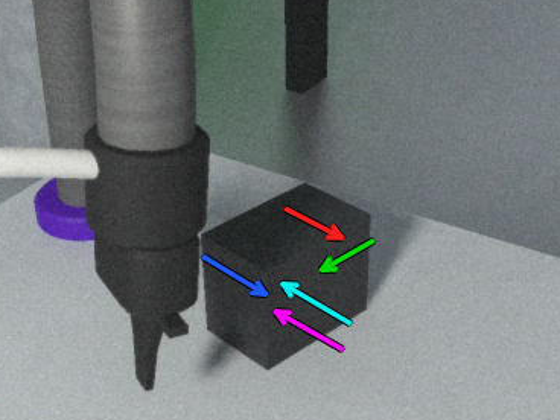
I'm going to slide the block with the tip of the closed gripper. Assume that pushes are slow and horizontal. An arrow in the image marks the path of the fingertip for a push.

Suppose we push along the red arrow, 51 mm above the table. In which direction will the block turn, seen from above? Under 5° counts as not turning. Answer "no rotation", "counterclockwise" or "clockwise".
clockwise
